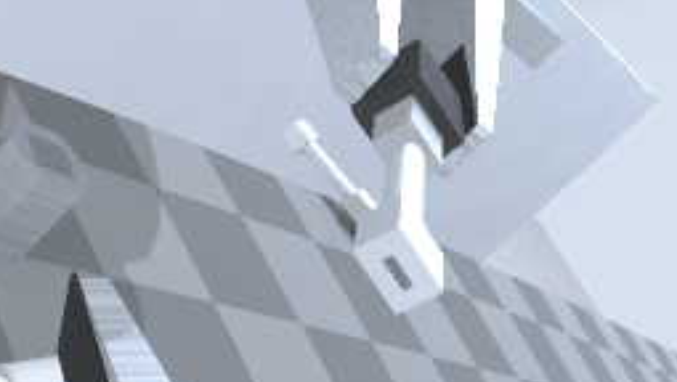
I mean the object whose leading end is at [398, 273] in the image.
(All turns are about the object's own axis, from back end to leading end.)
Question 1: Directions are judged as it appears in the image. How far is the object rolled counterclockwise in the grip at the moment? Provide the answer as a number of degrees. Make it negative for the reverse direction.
-16
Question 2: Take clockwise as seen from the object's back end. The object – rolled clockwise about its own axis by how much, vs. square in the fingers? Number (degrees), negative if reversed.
-16
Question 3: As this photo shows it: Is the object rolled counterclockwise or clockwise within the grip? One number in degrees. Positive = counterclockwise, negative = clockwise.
-16
